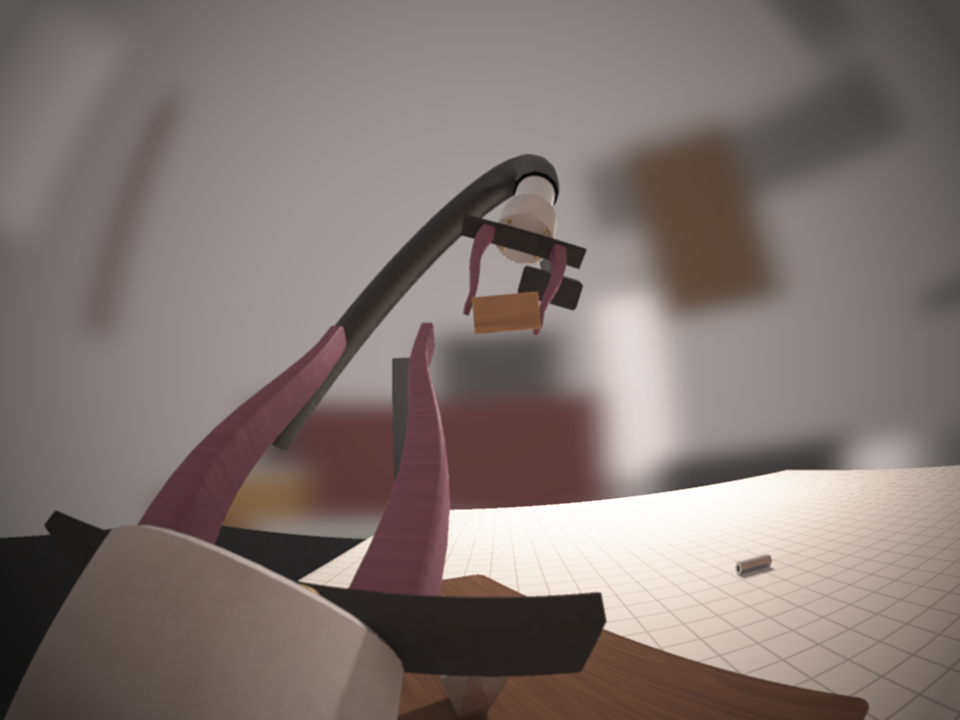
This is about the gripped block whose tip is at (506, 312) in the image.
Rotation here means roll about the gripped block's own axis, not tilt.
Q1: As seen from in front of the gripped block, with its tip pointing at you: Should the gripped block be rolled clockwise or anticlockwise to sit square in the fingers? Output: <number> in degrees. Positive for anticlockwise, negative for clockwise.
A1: -21
